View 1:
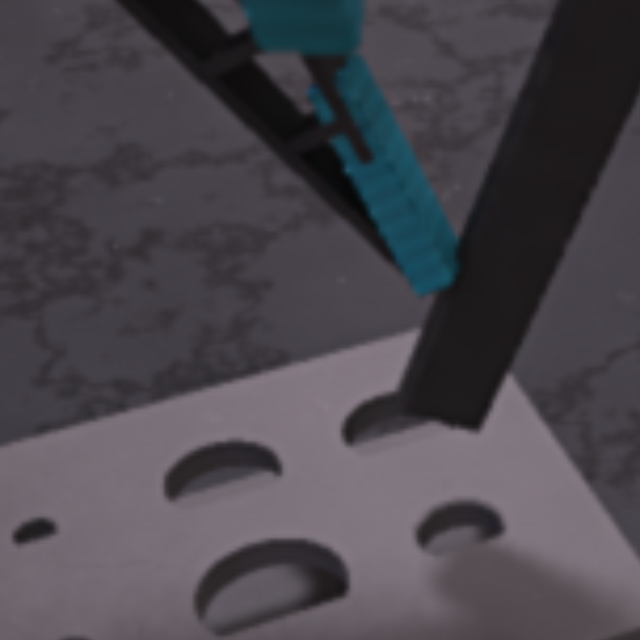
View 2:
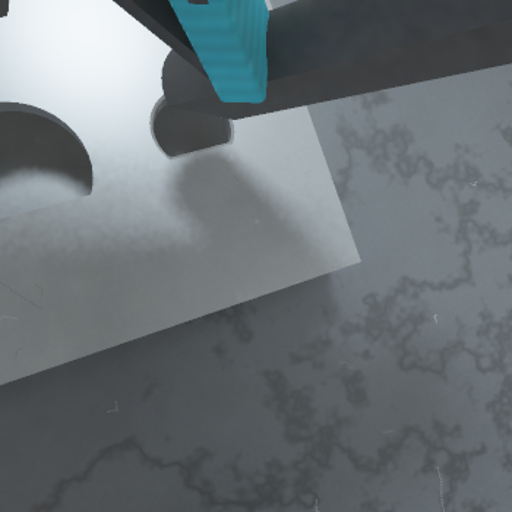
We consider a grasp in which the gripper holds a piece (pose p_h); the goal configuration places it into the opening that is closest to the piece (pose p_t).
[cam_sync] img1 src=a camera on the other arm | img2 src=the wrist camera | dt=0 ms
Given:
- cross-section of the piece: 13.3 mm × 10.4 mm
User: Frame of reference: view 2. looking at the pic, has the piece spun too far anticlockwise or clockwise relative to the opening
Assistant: clockwise

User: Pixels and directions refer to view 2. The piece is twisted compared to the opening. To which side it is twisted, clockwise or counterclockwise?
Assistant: Clockwise

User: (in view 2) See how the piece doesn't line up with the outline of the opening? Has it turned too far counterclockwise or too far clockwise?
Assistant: clockwise

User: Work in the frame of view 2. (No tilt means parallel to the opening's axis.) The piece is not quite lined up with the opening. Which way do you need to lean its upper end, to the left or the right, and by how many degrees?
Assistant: To the left, 26°

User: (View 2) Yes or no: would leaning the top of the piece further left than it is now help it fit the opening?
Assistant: yes
